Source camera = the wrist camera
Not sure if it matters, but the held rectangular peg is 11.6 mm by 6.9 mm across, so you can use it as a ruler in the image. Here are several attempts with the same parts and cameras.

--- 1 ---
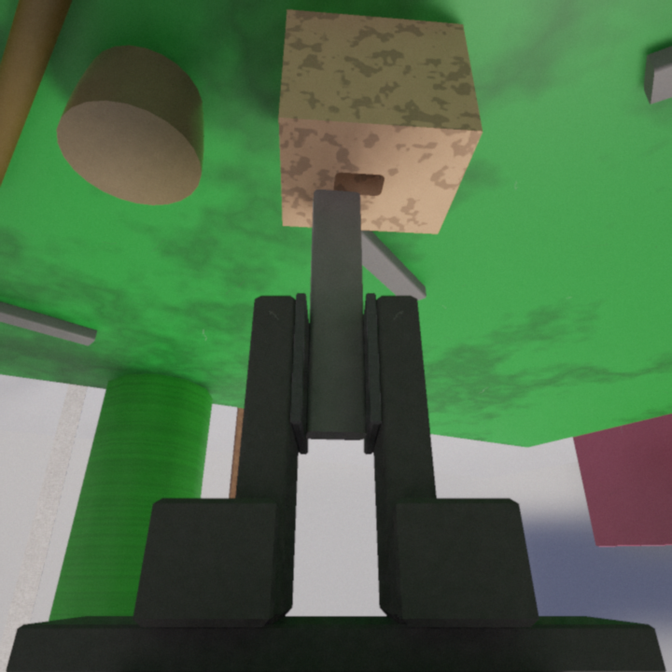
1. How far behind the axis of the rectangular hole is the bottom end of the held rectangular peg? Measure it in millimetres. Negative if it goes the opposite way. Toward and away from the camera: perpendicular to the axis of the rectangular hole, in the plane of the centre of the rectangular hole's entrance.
+5.2
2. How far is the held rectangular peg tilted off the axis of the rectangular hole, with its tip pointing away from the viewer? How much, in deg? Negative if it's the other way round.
0
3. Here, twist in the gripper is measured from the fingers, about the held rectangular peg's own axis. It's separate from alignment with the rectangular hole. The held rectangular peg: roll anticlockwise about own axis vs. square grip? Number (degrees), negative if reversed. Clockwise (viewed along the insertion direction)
-6
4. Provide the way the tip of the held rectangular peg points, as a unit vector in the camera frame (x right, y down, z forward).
[0.00, -0.90, 0.43]

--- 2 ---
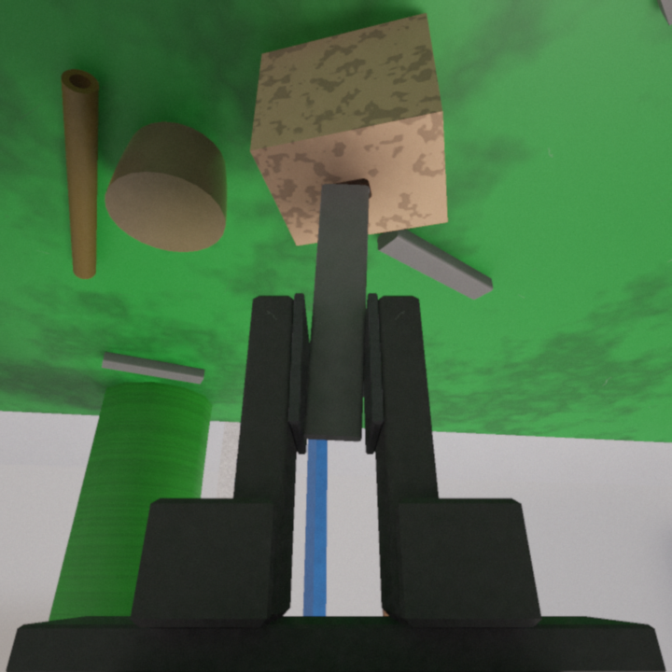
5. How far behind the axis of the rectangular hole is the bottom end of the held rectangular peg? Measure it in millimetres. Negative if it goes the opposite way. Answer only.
-1.4
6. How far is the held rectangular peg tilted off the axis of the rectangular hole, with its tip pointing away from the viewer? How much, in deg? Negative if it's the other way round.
-7
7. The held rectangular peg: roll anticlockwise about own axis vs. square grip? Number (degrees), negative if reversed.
0
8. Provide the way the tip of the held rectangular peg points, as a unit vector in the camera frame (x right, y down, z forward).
[0.05, -0.93, 0.35]

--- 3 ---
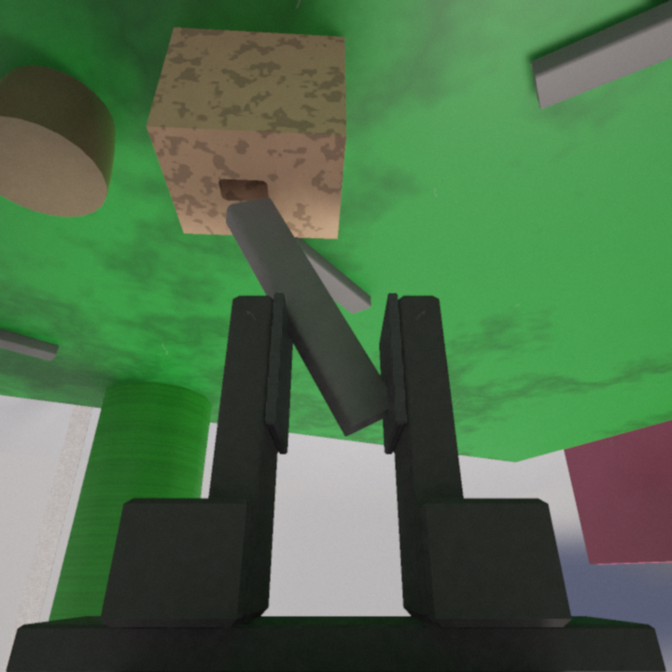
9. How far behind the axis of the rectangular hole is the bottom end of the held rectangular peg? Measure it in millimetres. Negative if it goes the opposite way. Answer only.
+1.0
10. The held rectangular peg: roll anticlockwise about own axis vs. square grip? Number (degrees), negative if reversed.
-17
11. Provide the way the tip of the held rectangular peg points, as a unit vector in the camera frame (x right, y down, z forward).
[-0.48, -0.80, 0.35]

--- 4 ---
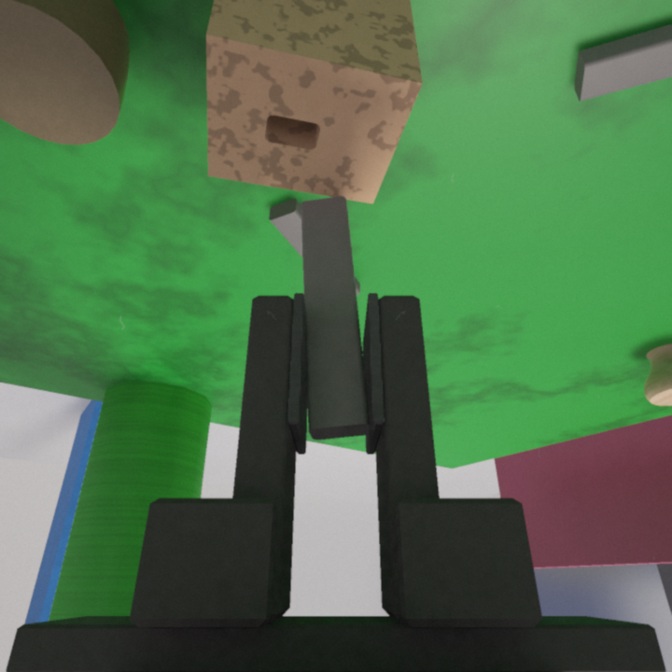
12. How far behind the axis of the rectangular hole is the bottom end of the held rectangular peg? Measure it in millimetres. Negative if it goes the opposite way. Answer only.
+18.4
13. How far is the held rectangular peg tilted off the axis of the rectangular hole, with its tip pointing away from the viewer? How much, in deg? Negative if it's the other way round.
+2
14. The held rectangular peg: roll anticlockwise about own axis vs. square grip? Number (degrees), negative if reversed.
+7
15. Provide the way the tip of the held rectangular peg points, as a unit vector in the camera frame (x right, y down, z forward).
[-0.06, -0.86, 0.50]

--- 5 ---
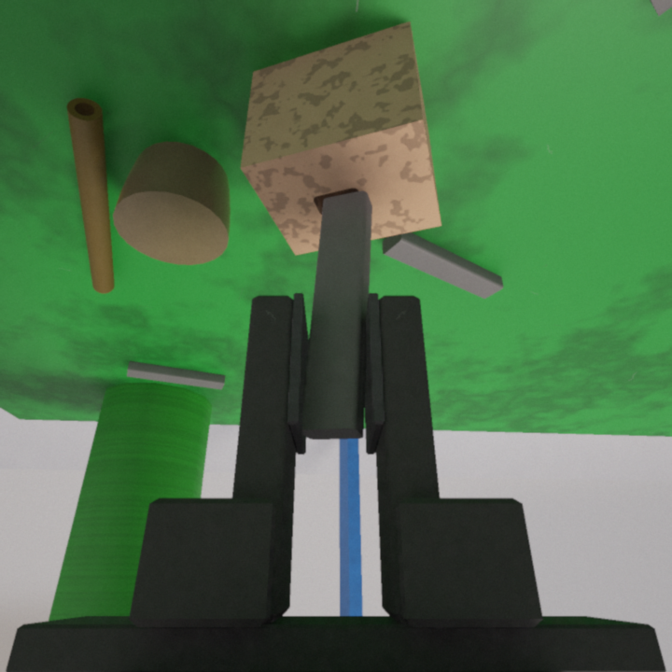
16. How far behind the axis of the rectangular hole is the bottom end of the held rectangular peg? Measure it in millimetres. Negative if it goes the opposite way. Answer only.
-0.5
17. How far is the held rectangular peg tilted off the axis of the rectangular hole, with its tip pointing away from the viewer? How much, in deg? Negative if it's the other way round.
0
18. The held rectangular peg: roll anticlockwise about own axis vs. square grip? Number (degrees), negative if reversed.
+19
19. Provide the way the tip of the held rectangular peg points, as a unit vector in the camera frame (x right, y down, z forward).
[0.07, -0.88, 0.46]

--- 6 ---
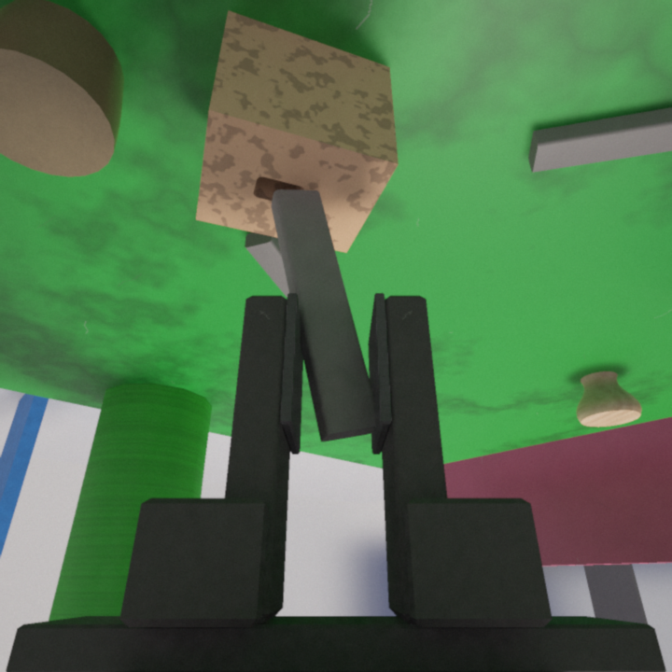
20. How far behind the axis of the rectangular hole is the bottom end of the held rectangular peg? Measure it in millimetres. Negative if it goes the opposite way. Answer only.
+0.5
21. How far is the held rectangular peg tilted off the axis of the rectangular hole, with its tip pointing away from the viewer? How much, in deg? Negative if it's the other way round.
-3
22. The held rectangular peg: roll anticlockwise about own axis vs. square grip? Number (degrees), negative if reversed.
-16
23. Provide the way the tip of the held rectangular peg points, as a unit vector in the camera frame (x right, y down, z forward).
[-0.22, -0.90, 0.38]
